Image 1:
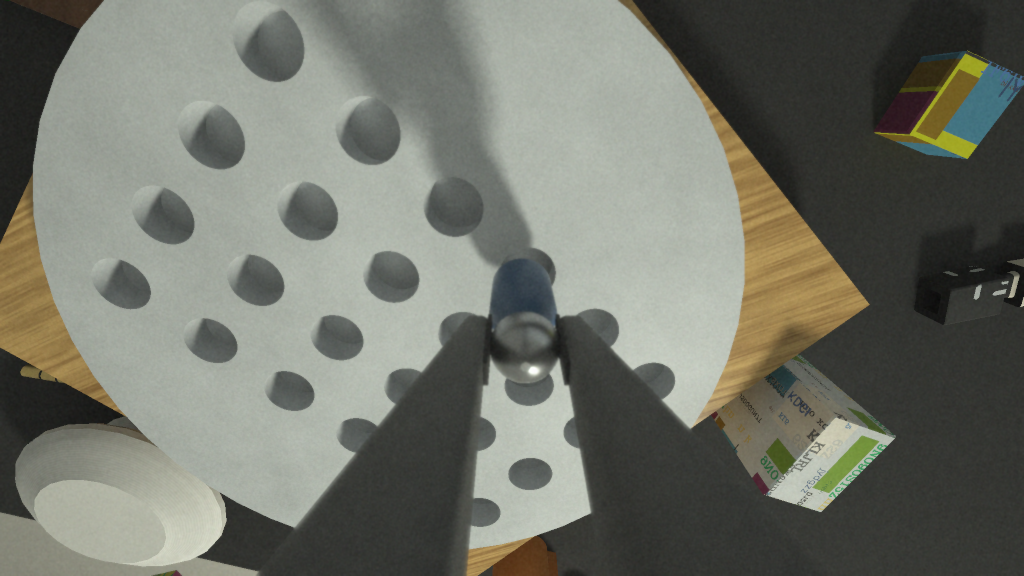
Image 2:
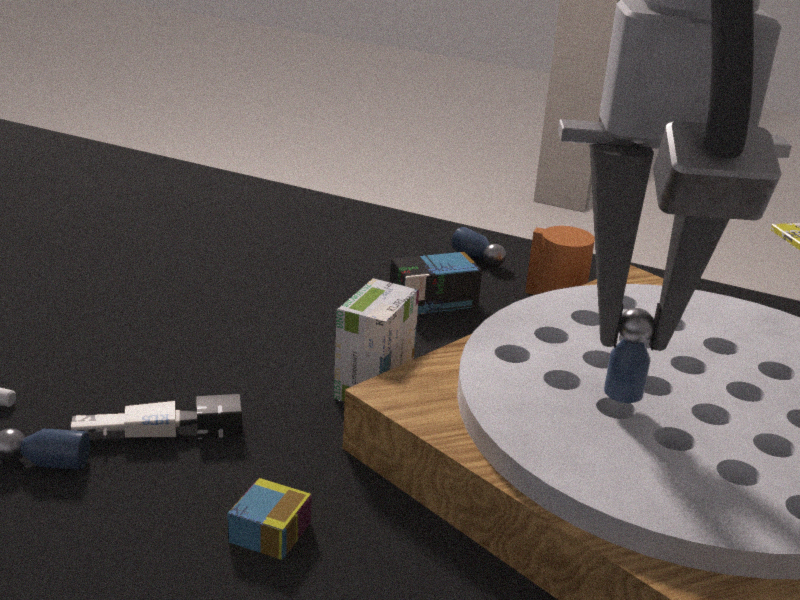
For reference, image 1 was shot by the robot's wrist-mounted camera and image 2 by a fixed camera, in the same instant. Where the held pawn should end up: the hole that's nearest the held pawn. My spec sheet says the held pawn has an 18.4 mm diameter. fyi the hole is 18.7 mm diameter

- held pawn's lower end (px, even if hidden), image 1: (521, 285)
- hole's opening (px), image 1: (527, 274)
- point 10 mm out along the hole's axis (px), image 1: (528, 286)
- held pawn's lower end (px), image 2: (623, 393)
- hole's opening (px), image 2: (615, 407)
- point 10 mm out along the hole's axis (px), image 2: (619, 390)
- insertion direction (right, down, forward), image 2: [-0.06, 0.89, 0.45]
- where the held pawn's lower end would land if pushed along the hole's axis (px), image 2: (620, 407)
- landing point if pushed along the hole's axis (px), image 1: (520, 275)

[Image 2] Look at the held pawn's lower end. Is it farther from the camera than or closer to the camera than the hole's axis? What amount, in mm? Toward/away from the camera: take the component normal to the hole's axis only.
1.1 mm farther

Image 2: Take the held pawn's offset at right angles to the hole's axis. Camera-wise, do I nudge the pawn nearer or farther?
nearer
